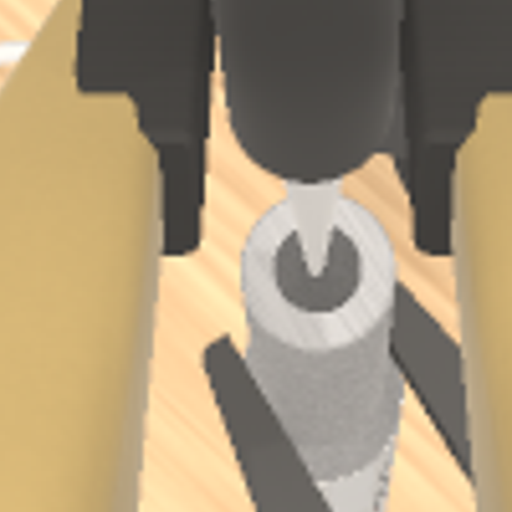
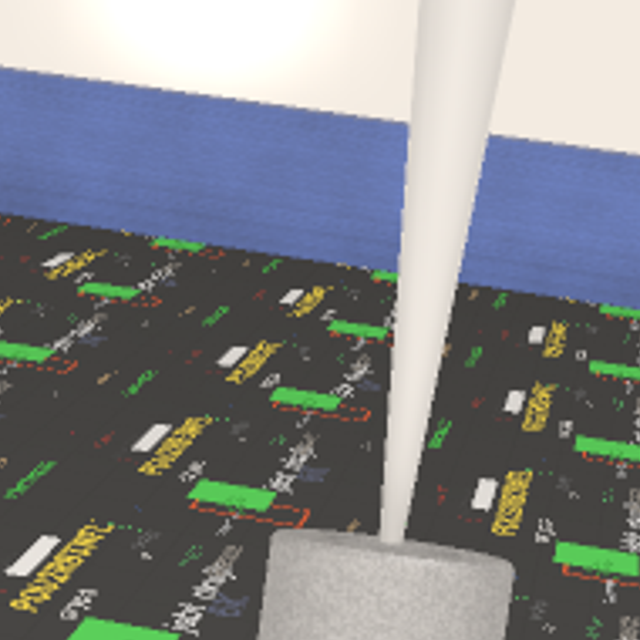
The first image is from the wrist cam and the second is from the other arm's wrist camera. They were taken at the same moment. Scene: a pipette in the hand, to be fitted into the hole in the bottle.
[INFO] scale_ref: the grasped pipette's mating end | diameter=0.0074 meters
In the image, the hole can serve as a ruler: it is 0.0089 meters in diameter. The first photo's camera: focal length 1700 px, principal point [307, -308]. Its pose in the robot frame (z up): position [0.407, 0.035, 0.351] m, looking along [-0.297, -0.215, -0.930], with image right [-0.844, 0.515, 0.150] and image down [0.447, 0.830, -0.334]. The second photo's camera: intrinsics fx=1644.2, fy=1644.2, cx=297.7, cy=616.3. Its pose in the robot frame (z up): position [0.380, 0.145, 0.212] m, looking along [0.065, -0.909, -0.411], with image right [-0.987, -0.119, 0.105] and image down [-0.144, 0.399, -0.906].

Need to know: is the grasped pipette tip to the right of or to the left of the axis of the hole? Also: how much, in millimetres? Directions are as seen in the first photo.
Left, 0.2 mm
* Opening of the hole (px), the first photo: [317, 267]
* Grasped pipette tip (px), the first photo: [315, 268]
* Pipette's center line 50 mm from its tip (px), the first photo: [309, 78]
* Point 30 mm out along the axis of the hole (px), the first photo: [316, 166]
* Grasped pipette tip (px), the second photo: [390, 543]
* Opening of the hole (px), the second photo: [393, 545]
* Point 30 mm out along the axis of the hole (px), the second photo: [462, 68]
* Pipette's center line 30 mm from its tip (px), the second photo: [457, 65]
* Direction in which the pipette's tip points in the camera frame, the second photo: [-0.13, 0.98, 0.12]
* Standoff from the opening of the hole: 0.2 mm
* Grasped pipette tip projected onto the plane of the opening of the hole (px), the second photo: [390, 545]
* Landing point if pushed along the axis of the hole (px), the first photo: [315, 268]
